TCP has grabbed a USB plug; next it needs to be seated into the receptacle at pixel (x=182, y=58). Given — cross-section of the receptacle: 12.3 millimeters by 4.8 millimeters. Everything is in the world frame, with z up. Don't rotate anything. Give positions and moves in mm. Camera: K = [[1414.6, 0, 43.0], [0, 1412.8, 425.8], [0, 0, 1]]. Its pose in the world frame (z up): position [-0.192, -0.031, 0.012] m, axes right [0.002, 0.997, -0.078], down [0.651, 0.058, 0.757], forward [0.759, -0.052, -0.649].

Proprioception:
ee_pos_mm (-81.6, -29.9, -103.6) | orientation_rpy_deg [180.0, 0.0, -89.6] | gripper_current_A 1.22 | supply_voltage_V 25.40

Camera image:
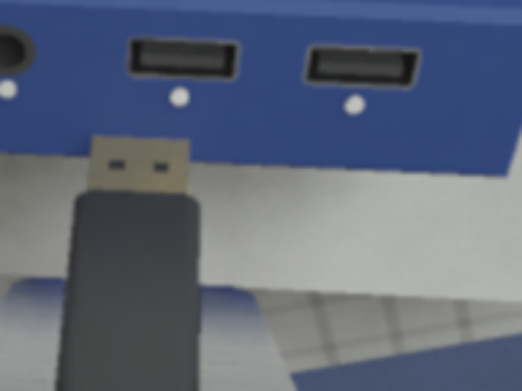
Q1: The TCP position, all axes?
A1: (-81.6, -29.9, -103.6)
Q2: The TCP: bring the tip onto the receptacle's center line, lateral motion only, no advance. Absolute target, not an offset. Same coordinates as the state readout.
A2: (-95.3, -25.6, -103.6)
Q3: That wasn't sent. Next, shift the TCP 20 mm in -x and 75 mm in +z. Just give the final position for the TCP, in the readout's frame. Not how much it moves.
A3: (-101.6, -29.9, -28.6)
